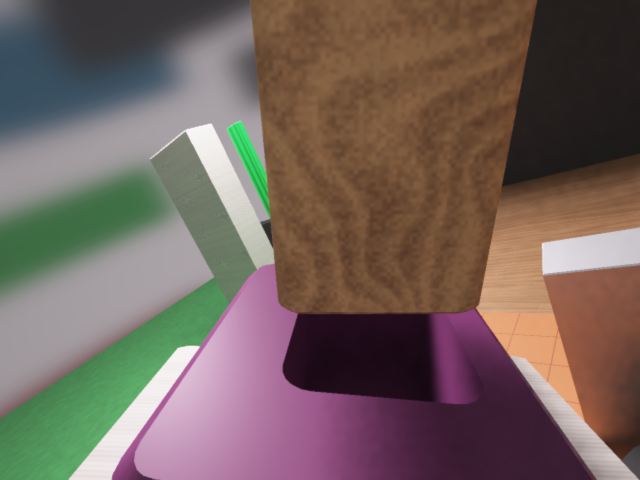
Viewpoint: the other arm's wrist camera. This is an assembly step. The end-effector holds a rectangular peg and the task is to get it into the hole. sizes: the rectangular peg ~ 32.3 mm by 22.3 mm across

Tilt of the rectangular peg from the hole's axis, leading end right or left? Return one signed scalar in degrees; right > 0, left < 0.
2
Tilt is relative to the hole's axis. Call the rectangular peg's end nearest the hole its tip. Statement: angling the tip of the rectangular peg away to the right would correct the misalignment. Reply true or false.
false
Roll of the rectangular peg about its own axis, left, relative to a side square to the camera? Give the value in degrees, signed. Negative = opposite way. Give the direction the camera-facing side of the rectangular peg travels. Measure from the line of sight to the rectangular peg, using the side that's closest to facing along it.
-6
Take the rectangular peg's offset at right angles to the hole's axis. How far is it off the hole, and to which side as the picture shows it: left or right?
2.0 mm to the left
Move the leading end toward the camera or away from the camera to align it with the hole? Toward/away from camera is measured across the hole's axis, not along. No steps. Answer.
Away
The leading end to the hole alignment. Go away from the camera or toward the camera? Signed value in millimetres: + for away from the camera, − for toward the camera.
1.9
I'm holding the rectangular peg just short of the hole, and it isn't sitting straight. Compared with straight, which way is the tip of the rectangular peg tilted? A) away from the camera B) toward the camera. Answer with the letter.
A
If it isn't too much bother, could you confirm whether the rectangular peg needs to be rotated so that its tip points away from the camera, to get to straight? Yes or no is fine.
No
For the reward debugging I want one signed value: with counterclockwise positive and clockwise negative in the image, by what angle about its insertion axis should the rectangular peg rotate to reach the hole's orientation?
-3°
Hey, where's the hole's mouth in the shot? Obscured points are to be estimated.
(373, 317)
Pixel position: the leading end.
(366, 251)
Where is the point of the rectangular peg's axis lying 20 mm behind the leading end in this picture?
(370, 108)
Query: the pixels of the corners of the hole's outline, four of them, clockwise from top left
(310, 271), (428, 278), (495, 407), (275, 388)
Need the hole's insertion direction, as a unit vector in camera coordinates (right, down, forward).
[-0.03, 0.95, 0.31]
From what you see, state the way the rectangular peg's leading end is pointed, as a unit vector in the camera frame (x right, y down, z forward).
[0.03, 0.92, 0.40]
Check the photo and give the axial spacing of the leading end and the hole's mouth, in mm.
12.0
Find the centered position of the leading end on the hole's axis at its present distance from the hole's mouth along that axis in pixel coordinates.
(379, 248)
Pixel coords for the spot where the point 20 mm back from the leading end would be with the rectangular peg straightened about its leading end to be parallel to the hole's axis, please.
(376, 108)
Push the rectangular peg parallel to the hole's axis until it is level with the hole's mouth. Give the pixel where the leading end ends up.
(360, 322)
